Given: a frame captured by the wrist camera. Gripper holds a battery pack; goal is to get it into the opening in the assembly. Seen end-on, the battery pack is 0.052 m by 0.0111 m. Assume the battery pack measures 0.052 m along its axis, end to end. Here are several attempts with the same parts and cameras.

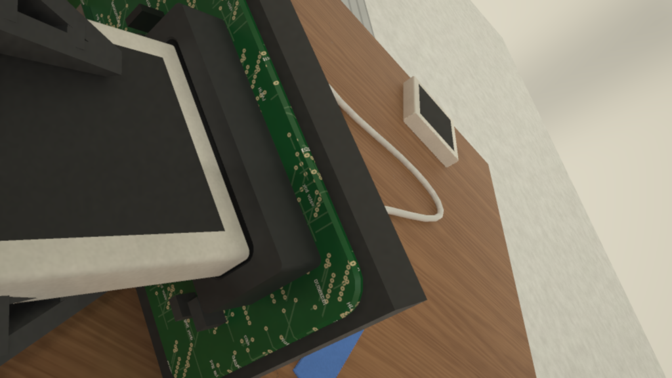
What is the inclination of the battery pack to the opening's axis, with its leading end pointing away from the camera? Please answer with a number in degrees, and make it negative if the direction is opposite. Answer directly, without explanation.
-0.1
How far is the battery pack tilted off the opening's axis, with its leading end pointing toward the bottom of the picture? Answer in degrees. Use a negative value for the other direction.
0.1
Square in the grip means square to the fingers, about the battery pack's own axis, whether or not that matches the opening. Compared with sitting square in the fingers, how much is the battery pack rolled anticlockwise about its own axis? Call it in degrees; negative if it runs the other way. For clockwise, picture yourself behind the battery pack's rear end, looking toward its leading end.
28.4
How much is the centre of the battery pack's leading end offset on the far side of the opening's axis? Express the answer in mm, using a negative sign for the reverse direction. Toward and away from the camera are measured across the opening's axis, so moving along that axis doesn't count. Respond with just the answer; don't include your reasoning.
-1
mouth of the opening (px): (191, 153)
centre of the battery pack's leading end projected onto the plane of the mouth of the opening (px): (195, 155)
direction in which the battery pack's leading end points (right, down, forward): [0.56, 0.03, 0.83]

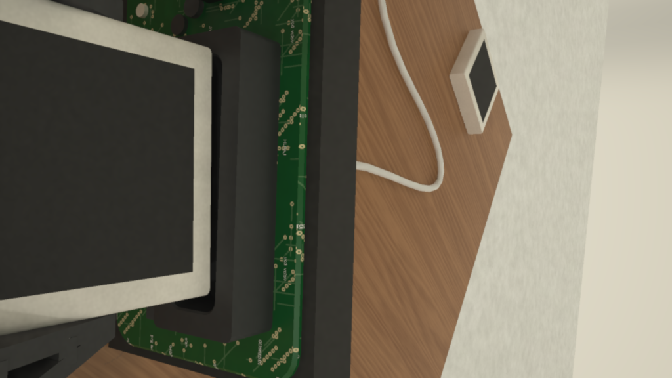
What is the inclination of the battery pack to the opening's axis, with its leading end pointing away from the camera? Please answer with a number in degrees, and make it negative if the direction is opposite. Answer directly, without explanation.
0.1
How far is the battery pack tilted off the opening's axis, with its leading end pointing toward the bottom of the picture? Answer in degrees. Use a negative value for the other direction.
-1.0
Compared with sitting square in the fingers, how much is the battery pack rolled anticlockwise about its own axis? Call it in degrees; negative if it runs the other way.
0.0
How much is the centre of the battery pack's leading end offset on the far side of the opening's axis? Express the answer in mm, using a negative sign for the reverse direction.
0
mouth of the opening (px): (194, 183)
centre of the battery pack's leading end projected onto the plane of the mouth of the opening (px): (195, 171)
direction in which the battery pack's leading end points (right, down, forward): [0.55, 0.01, 0.83]

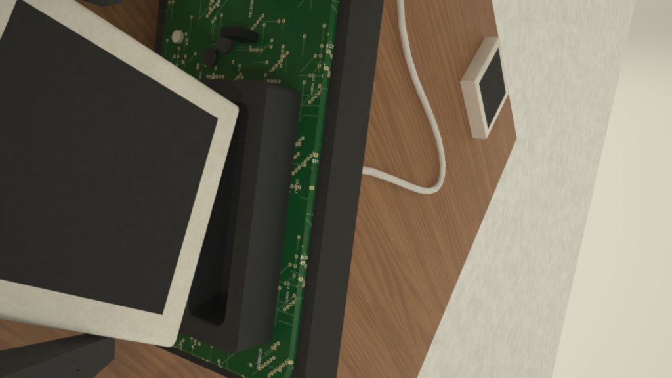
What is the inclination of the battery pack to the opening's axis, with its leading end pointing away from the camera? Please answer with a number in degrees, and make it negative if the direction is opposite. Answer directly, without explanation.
-2.8
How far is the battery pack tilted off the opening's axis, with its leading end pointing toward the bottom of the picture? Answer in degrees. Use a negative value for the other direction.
18.6
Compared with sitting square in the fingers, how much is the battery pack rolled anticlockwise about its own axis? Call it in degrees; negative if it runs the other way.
0.6
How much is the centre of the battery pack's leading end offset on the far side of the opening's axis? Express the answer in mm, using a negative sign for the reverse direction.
-10
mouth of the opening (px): (215, 212)
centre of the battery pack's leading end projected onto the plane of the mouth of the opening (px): (246, 217)
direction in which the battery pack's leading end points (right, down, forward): [0.57, 0.34, 0.75]

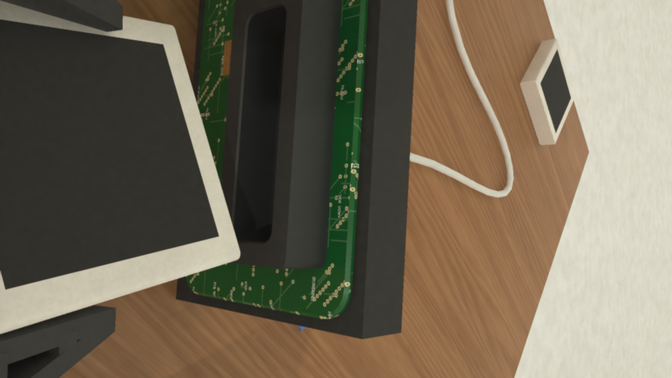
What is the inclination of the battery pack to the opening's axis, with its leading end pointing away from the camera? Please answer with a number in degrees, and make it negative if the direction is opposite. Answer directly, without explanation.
12.0
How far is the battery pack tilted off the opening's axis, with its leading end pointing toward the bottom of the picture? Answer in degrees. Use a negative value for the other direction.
-9.2
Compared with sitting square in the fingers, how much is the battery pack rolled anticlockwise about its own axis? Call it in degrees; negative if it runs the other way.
16.5
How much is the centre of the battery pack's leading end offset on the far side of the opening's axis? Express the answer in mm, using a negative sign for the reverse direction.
2
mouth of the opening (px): (258, 123)
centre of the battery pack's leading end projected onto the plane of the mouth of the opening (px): (244, 157)
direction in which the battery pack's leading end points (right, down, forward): [0.52, -0.10, 0.85]

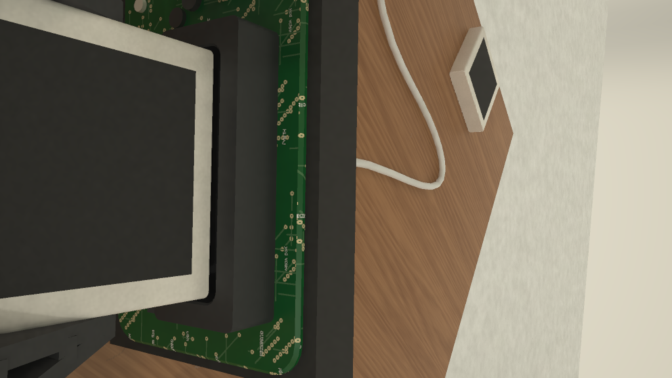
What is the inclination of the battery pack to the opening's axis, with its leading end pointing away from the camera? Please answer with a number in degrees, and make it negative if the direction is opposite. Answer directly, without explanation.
0.0
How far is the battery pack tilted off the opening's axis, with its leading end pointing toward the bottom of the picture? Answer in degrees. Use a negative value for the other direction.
0.0
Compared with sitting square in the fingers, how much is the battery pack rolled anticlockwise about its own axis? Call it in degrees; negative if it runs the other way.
0.0
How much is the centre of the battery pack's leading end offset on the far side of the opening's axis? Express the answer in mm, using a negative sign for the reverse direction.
0
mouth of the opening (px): (194, 174)
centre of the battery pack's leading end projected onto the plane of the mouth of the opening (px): (194, 174)
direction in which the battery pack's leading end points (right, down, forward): [0.56, 0.03, 0.83]

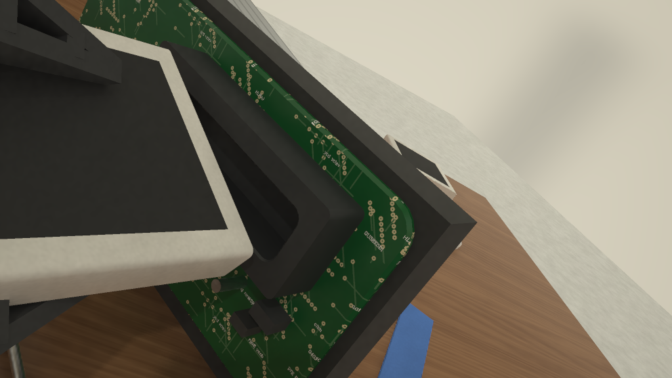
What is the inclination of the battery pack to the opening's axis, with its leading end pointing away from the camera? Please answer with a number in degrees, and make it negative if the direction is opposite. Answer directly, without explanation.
0.0
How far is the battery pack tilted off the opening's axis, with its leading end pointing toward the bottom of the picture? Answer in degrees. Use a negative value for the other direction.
0.0
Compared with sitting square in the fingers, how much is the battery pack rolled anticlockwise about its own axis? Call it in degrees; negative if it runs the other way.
31.3
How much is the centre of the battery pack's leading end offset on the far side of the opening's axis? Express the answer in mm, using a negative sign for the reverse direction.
-1
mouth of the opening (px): (212, 159)
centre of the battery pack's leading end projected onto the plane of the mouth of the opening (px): (214, 159)
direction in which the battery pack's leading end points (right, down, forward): [0.56, 0.03, 0.83]

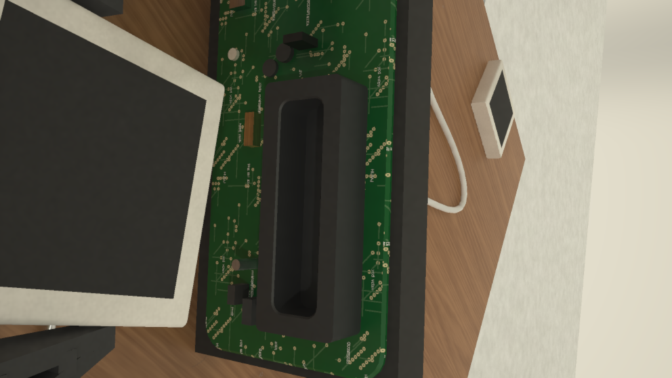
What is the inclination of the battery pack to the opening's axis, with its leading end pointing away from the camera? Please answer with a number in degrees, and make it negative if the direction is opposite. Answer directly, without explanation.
2.0
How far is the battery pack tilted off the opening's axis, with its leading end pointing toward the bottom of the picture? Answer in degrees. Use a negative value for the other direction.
9.1
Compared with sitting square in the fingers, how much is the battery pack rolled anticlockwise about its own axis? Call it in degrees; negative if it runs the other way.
-0.3
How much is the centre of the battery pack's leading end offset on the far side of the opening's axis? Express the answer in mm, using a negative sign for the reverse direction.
7
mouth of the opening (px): (297, 206)
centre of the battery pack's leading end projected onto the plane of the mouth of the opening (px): (276, 205)
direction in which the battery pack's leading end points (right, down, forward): [0.50, 0.21, 0.84]

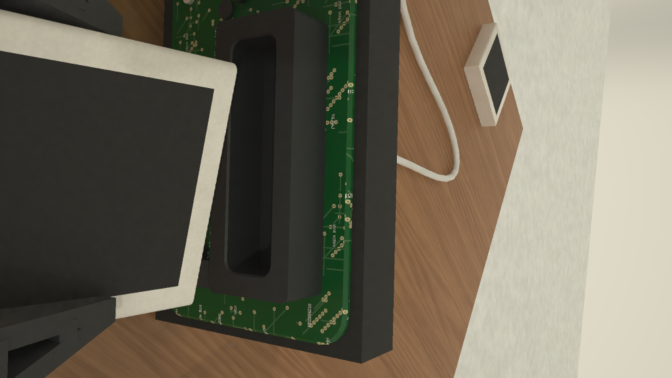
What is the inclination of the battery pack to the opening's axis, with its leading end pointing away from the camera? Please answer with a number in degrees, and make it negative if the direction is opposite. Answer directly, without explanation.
-4.9
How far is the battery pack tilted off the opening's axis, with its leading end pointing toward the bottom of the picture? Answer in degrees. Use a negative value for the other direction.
-1.9
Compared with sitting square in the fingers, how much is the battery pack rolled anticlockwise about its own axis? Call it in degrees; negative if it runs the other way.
-16.4
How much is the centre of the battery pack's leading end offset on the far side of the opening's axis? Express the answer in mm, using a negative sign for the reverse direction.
2
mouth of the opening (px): (249, 155)
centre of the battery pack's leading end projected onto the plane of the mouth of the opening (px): (241, 185)
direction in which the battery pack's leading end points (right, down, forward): [0.63, 0.00, 0.78]
